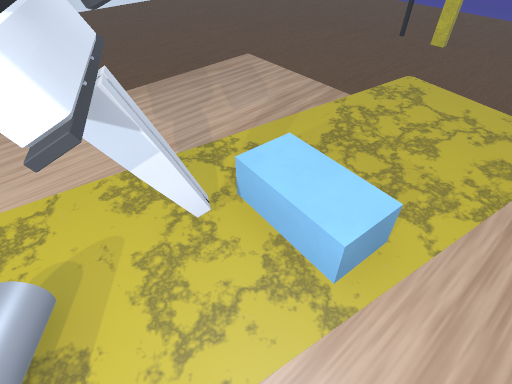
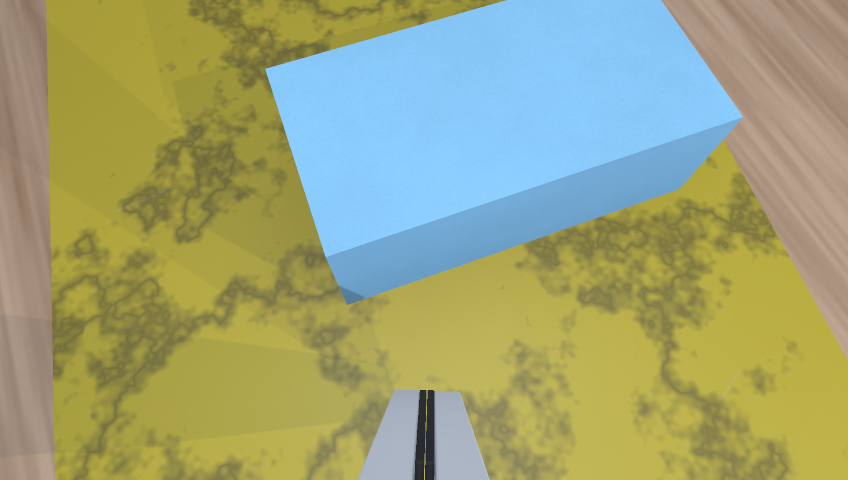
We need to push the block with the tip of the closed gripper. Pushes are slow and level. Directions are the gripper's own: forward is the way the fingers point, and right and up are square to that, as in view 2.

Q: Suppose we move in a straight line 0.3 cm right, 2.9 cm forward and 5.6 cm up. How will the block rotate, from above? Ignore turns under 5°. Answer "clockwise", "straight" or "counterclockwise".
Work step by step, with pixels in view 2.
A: The push goes from [426, 412] to [444, 193].
In view 2, it goes mostly up.
The center of mass is at [491, 134]. Projected to the push's height, it's at [489, 143].
The push's line passes left of the center of mass.
Pushing up, left of the center of mass, turns it clockwise.
Answer: clockwise
